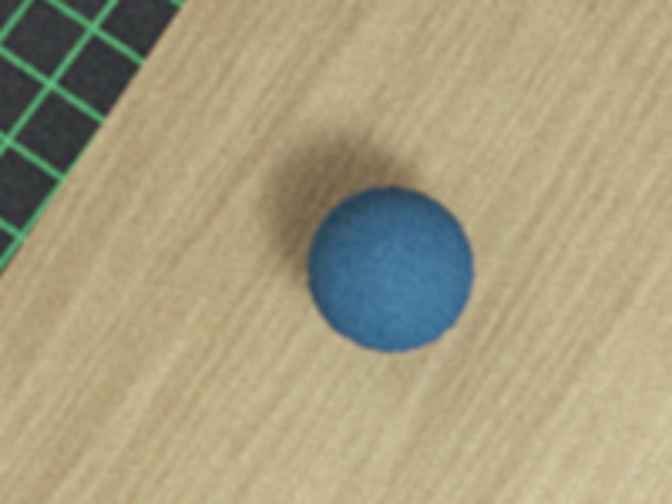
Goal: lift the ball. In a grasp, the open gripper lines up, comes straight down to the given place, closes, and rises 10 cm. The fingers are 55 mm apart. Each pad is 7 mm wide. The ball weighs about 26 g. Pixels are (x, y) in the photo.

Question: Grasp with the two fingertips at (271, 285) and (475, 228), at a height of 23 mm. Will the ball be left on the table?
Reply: No
